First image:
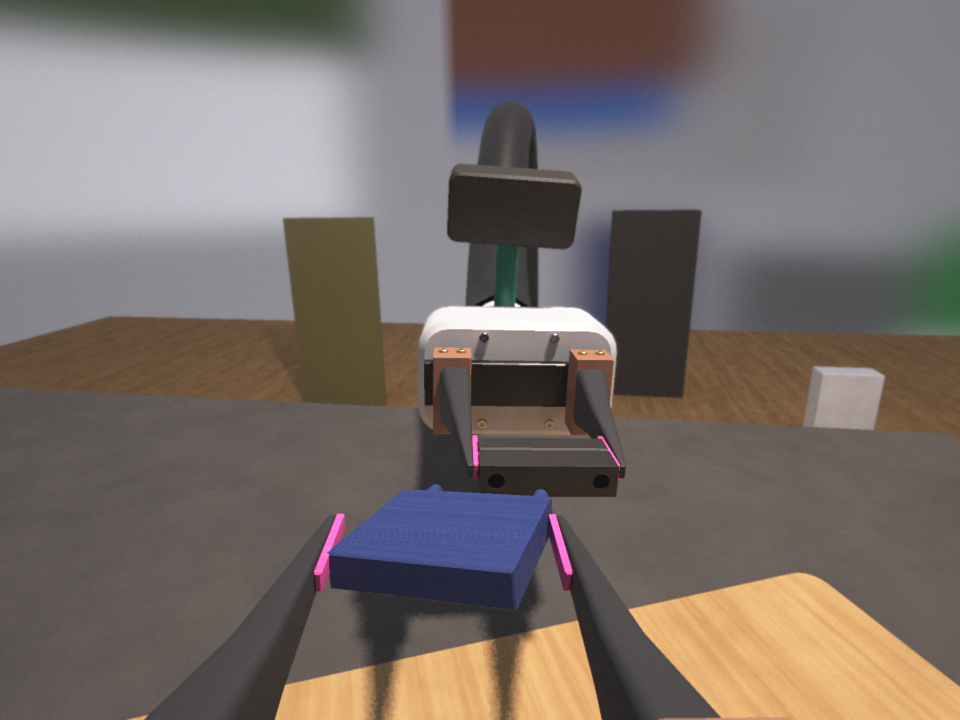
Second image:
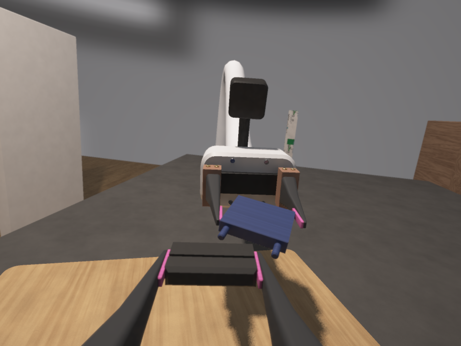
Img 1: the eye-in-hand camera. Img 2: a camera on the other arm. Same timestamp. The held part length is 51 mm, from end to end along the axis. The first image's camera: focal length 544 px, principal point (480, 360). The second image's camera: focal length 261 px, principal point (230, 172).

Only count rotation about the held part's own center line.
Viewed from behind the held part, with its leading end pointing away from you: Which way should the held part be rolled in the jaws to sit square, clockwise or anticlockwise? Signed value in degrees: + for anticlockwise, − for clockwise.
-5.8

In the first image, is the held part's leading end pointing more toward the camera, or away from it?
Away

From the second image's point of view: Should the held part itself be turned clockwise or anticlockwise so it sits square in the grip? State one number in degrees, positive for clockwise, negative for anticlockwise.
-5.8
